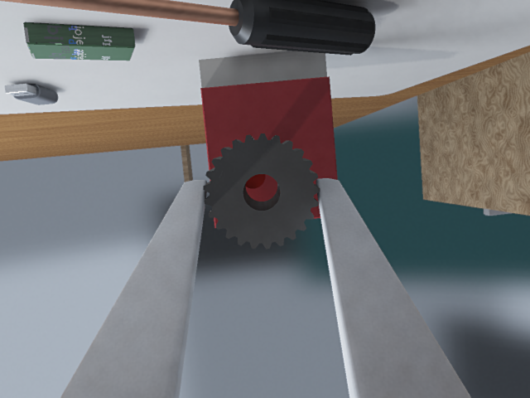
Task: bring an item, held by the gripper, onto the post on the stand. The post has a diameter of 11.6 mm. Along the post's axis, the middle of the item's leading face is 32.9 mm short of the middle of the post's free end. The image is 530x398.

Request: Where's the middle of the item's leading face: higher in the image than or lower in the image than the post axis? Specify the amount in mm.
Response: Lower, 3 mm
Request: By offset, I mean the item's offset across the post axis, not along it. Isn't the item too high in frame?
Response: No
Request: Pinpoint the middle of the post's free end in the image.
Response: x=252, y=175
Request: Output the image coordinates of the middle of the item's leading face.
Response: x=261, y=185
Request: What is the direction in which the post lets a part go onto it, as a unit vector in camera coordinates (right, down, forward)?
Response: [-0.02, -0.08, 1.00]
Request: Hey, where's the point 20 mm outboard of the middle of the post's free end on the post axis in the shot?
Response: x=252, y=177
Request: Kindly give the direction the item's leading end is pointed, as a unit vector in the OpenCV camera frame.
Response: [-0.01, -0.14, 0.99]
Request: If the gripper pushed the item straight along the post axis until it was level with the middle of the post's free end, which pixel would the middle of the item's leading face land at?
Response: x=260, y=182
